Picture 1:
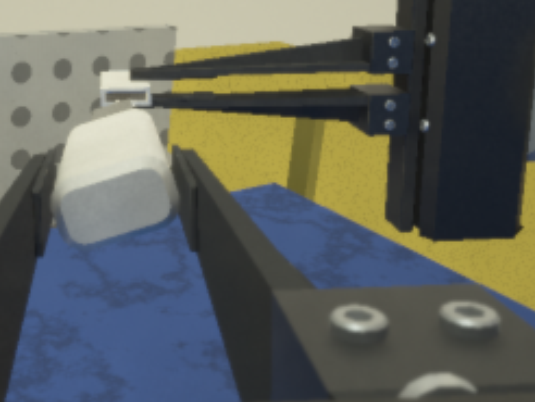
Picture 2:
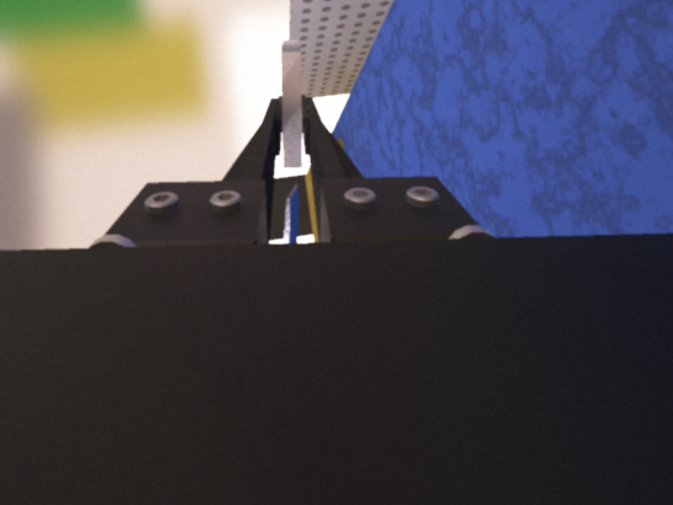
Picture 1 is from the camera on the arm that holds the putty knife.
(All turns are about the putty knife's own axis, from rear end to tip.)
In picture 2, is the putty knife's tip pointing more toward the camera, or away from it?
toward
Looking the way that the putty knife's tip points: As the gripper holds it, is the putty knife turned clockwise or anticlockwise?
anticlockwise
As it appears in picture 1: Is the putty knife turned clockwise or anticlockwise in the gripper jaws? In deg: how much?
anticlockwise, 16 deg
